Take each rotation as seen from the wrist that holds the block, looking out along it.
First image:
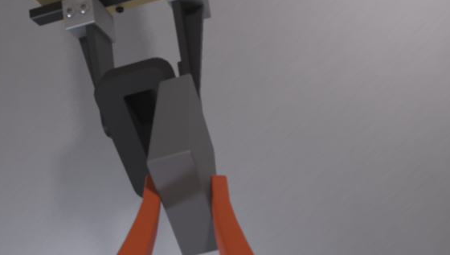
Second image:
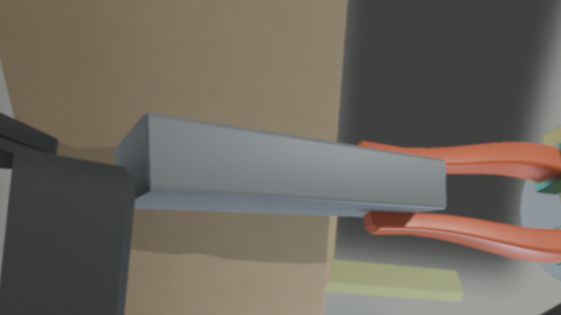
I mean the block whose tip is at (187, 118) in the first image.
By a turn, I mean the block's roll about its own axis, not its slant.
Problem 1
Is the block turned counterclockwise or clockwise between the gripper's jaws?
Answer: Counterclockwise
